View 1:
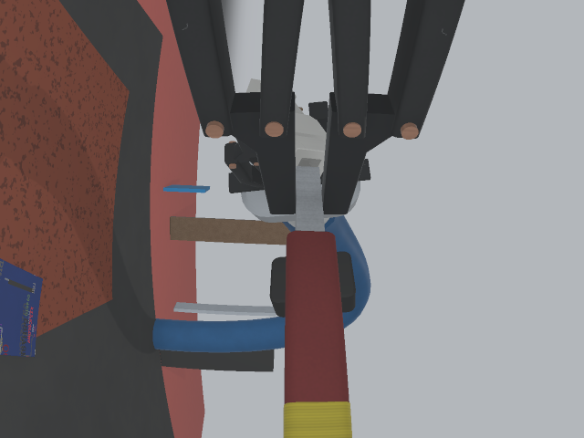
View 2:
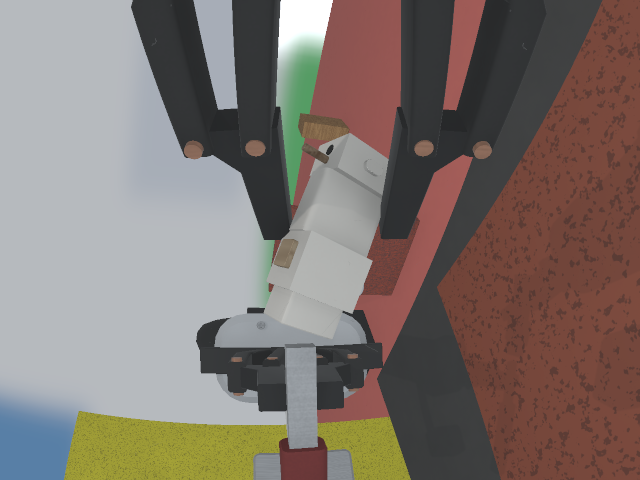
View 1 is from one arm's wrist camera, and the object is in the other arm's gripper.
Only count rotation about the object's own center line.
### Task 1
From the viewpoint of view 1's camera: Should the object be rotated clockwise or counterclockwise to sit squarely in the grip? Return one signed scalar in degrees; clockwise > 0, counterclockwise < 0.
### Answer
-31.7
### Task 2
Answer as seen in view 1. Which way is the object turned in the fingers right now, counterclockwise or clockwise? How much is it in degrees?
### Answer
31.7° clockwise
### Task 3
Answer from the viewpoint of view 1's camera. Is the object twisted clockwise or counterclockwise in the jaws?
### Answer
clockwise
